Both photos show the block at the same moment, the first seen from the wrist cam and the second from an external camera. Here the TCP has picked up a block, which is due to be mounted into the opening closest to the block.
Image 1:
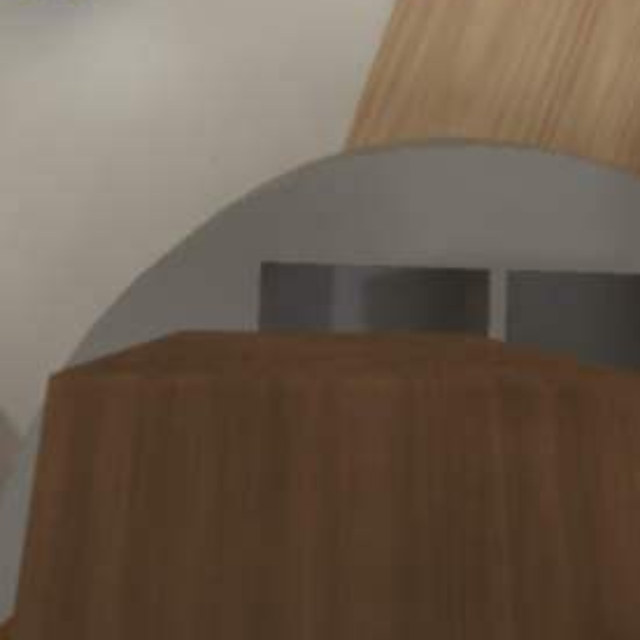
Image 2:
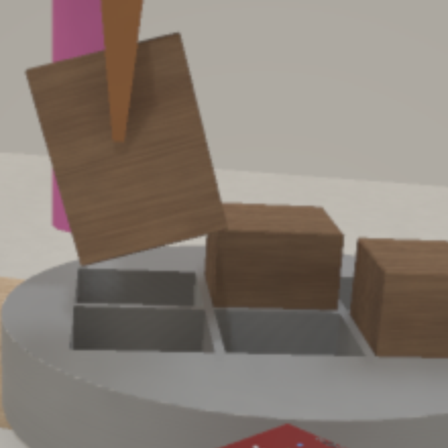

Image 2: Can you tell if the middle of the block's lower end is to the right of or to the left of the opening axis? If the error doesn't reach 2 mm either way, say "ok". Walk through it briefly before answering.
Leading end at [153, 237], opening at [141, 328]
Gap along the axis ≈ 42.6 mm
Pushed straight in, it lands at [150, 335]
Its miss has a component of 9.3 px to the right
Scale that way ≈ 2.35 px/mm
Offset = 9.3 / 2.35 = 4.0 mm
Answer: Right
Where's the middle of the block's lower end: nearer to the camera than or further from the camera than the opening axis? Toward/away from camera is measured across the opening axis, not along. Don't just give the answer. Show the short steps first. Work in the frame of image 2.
Image 2: leading end at [153, 237], opening at [141, 328]
Image 1: leading end at [322, 497], opening at [372, 382]
Let g be the gap along the axis, d the offset away from image 2's camera, and s the offset to the right in image 2
s ≈ 3.9 mm
In image 2 it looks 37.3 mm out along the axis: 0.95 g + 0.32 d = 37.3
In image 1 it looks -10.2 mm across the axis (right is positive): 1.0 d - 0.1 s = -10.2
Solving: g = 42.6 mm, d = -9.8 mm
Answer: Nearer
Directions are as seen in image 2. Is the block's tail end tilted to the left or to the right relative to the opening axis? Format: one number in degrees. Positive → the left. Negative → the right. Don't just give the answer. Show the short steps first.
Leading end at [153, 237]
50 mm back along its center line: [121, 115]
If it were straight, that would be at [157, 113]
The difference has a component of 36.6 px to the left
At about 2.55 px/mm, that's 36.6 / 2.55 = 14.4 mm
Its tail end leans asin(14.4 / 50) = 17° that way, so its leading end points to the right
Answer: 17
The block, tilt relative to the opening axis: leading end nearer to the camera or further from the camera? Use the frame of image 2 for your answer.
Nearer
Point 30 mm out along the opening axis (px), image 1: [374, 444]
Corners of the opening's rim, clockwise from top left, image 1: [260, 261], [490, 269], [485, 504], [252, 495]
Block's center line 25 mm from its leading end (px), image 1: [329, 546]
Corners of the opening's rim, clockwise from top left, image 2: [73, 305], [204, 309], [215, 353], [68, 349]
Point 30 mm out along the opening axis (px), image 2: [143, 260]
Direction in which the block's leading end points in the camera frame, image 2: [0.23, 0.93, 0.29]
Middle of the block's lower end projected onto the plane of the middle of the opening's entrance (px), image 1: [332, 394]
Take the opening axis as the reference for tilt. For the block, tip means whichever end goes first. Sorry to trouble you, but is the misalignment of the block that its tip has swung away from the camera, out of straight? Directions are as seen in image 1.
Yes
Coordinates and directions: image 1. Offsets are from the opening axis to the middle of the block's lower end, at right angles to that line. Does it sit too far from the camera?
Yes.
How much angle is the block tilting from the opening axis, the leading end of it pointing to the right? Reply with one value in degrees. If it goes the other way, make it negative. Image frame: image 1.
-6
